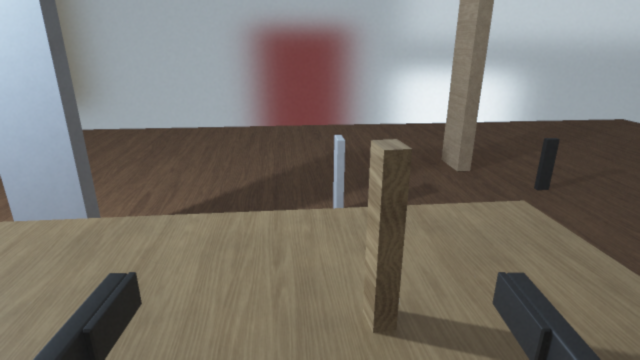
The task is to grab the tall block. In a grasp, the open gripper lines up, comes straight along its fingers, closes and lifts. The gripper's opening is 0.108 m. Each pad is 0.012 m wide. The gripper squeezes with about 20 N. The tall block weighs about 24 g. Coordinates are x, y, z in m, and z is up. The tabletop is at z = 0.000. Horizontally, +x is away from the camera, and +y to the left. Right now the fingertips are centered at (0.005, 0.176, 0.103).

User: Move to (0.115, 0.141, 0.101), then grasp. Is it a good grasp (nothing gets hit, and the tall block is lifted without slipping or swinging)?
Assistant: Yes

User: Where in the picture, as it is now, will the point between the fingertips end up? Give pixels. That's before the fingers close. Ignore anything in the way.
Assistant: (380, 175)
